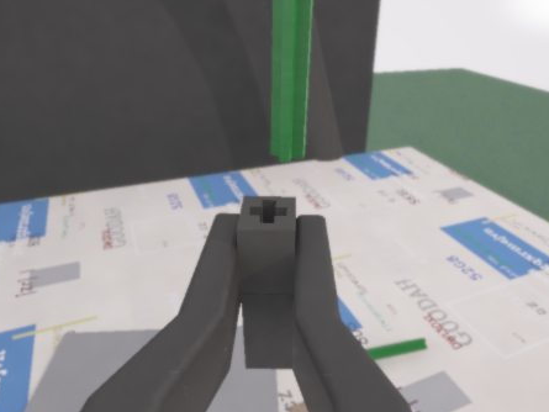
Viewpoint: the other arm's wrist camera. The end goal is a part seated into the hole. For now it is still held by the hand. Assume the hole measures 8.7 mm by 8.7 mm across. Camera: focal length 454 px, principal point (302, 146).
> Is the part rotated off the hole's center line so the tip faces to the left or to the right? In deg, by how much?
2° left
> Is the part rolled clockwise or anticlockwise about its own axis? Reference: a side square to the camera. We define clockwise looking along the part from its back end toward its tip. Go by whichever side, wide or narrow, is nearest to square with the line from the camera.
clockwise
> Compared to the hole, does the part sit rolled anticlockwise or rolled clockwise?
clockwise
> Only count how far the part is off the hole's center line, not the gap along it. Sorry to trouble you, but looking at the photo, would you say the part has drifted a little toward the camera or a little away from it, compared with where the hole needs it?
away
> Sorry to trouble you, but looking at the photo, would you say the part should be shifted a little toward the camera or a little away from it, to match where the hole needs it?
toward
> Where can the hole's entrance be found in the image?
(267, 211)
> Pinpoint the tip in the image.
(287, 154)
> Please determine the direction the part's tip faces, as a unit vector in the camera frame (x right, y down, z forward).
[-0.04, 0.88, 0.47]
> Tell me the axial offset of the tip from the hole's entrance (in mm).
9.7
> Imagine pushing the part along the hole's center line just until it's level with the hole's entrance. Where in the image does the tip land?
(287, 188)
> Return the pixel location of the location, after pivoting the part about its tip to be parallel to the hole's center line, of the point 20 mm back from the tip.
(287, 73)
